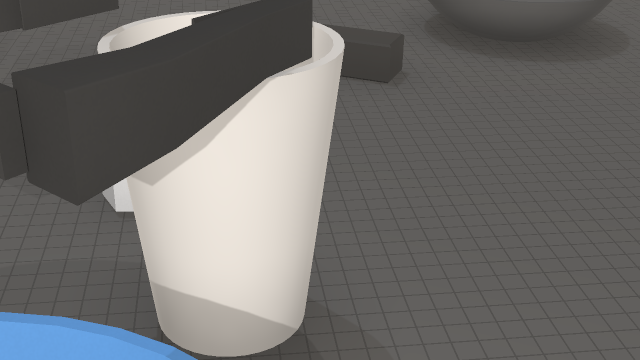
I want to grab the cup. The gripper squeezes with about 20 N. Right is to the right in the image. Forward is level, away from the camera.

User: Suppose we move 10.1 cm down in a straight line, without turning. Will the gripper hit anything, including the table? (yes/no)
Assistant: yes
